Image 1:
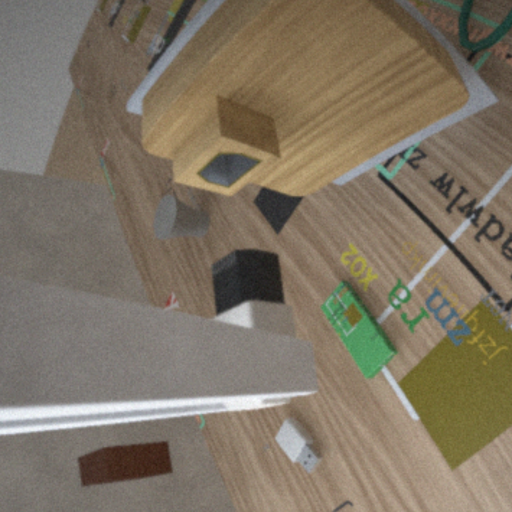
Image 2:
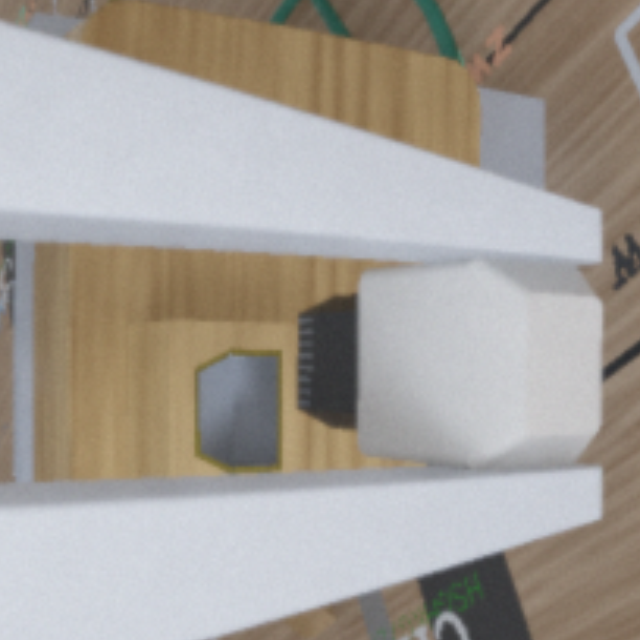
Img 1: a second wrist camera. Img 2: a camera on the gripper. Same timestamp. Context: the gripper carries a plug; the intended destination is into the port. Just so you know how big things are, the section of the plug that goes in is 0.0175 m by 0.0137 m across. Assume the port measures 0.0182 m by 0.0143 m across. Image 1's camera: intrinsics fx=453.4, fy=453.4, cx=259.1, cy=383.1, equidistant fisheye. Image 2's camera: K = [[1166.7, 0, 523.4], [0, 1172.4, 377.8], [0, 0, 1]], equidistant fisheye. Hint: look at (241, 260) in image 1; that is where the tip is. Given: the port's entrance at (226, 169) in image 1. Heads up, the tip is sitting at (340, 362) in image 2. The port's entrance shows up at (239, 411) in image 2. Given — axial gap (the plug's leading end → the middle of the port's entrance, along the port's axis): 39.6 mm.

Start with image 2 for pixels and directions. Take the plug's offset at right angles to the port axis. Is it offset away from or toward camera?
Toward
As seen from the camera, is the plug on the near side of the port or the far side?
near
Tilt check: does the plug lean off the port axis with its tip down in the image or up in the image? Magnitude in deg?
Up, 1°
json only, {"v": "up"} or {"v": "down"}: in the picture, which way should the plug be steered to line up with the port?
{"v": "down"}
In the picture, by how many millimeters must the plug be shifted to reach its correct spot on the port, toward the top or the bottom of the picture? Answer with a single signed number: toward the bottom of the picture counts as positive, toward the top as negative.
+7 mm
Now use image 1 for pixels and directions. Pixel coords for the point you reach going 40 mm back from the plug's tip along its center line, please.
(257, 394)
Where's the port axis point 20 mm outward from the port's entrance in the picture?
(232, 217)
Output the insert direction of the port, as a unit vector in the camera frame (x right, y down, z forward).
[-0.13, -0.98, 0.12]
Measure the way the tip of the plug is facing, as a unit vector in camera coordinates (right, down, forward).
[-0.12, -0.99, 0.11]
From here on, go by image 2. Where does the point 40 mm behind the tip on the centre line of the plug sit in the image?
(541, 364)
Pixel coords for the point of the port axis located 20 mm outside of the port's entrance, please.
(299, 414)
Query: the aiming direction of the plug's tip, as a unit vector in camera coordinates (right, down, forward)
[-0.66, -0.02, 0.75]
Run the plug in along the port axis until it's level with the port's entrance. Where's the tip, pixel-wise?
(212, 364)
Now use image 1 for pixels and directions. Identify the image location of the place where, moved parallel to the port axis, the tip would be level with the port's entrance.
(228, 154)
